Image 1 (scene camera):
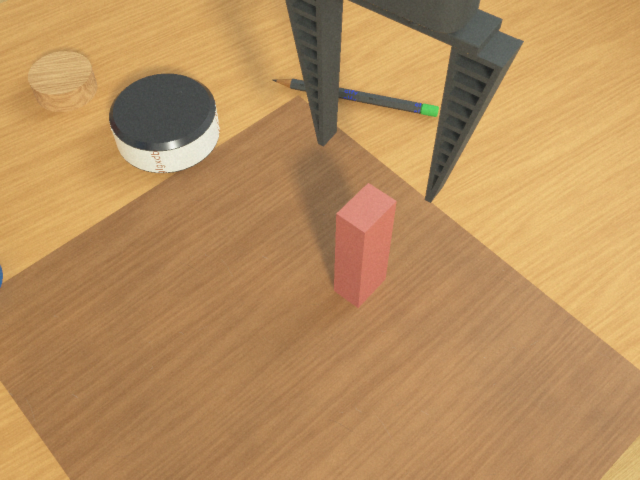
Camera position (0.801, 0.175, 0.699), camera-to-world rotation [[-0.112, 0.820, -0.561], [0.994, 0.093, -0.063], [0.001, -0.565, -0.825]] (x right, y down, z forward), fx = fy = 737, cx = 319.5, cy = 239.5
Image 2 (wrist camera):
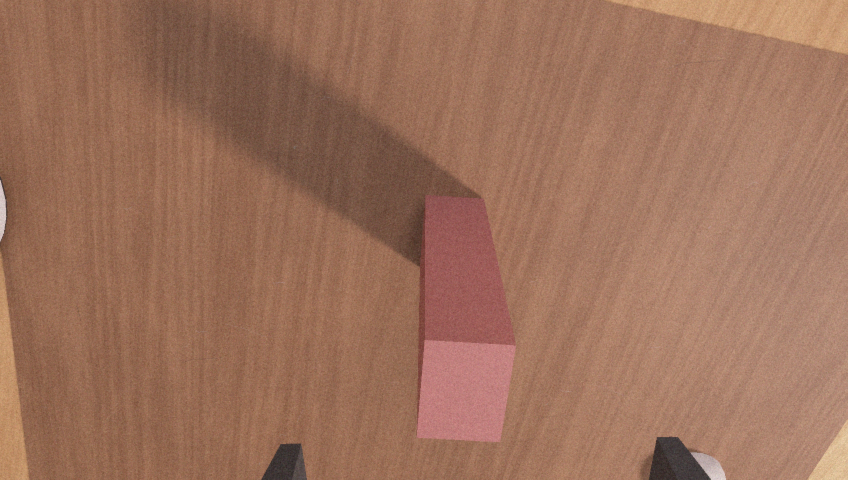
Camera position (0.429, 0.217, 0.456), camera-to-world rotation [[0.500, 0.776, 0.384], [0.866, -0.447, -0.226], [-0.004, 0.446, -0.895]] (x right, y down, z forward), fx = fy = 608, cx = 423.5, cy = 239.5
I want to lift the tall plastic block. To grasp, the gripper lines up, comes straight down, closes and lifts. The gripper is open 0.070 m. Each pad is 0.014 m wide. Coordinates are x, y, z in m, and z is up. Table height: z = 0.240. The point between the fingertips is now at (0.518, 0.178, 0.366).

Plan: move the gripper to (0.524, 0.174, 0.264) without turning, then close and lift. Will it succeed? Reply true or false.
true

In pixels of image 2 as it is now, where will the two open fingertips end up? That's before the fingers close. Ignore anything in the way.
(356, 262) and (551, 257)

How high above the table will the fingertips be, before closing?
0.024 m

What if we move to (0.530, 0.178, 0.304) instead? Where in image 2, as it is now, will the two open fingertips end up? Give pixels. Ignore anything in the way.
(365, 334) and (598, 329)

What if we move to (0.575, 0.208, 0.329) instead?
(533, 457) and (783, 452)

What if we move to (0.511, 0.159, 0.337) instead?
(247, 387) and (530, 382)
